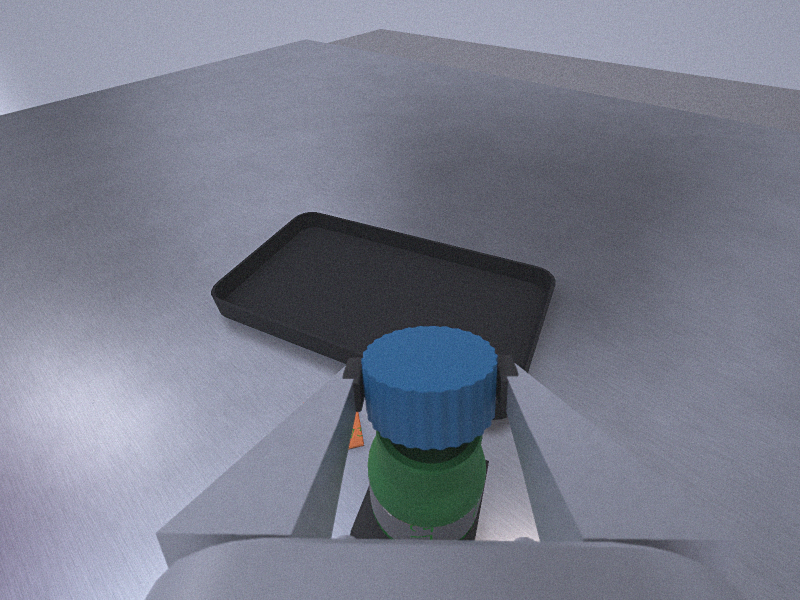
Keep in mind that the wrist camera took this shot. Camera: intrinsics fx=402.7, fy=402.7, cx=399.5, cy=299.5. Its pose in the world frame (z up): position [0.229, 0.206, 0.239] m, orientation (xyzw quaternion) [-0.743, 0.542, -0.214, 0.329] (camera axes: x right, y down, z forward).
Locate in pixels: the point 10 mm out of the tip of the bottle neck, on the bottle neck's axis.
(429, 408)
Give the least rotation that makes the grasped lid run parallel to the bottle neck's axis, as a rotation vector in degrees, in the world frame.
[8, -16, -1]
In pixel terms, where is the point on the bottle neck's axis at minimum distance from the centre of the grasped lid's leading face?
(430, 405)
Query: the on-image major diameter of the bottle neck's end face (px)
104 px
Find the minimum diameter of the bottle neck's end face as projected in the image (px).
88 px
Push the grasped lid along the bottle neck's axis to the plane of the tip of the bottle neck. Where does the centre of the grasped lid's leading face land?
(428, 422)
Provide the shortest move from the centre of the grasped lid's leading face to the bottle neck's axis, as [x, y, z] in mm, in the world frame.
[0.0, 0.0, 0.0]
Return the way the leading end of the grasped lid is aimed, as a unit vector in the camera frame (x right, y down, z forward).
[0.05, 0.93, 0.36]
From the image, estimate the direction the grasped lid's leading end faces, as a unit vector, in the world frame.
[-0.36, -0.14, -0.92]
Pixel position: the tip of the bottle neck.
(428, 422)
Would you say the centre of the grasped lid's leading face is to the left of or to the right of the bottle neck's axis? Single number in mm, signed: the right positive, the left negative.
0.0
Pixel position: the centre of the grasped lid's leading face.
(430, 405)
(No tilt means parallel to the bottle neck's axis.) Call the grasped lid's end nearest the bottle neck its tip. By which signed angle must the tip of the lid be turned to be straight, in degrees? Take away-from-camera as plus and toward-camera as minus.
+17°
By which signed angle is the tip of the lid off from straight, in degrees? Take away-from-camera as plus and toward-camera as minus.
-17°
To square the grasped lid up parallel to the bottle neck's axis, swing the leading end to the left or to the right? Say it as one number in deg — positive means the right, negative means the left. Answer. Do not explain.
-4
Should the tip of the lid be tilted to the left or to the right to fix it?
The tip should be tilted to the left.
